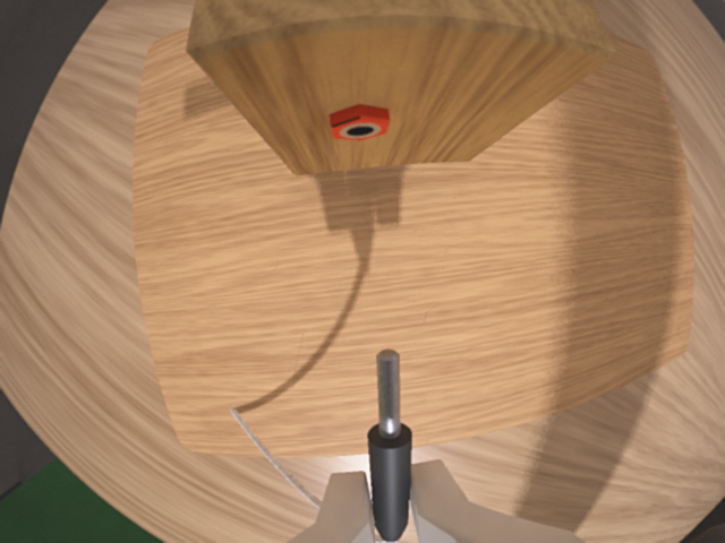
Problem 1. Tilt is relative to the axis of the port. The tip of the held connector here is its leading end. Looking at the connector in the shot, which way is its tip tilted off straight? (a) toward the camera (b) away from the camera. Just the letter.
a

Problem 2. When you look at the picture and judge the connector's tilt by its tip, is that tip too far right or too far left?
The tip is too far right.
